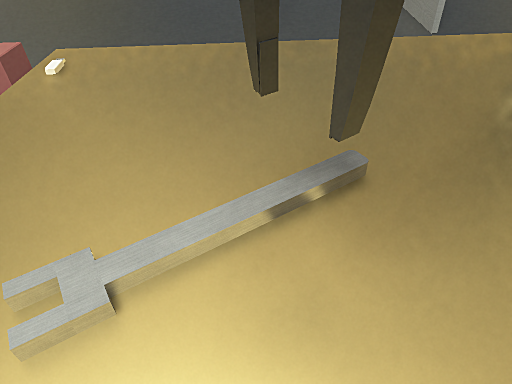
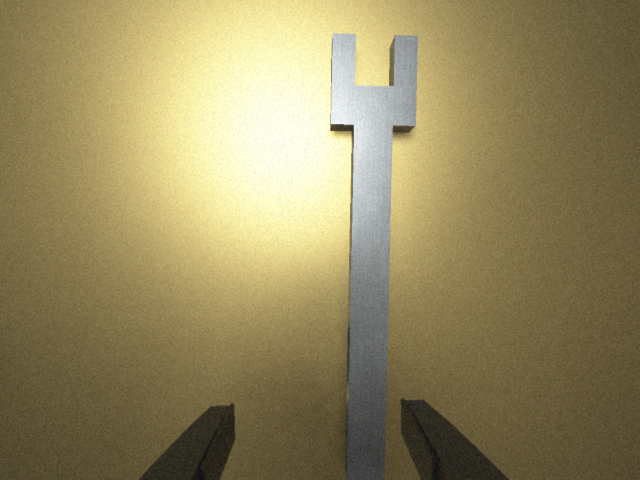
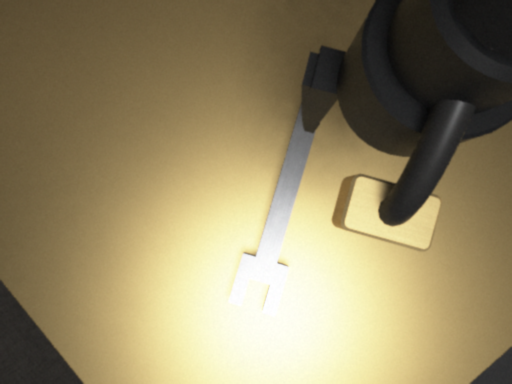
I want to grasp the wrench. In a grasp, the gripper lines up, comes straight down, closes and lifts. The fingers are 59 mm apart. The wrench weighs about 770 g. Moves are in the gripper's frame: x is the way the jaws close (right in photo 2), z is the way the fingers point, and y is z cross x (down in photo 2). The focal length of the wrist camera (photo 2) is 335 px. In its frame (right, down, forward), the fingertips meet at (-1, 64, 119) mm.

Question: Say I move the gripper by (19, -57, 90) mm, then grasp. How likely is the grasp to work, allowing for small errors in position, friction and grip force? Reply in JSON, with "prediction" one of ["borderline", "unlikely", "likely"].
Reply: {"prediction": "likely"}

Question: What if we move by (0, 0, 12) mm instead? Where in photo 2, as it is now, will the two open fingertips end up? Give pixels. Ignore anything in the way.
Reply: (242, 404) and (392, 399)

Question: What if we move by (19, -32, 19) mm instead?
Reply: (290, 317) and (434, 313)
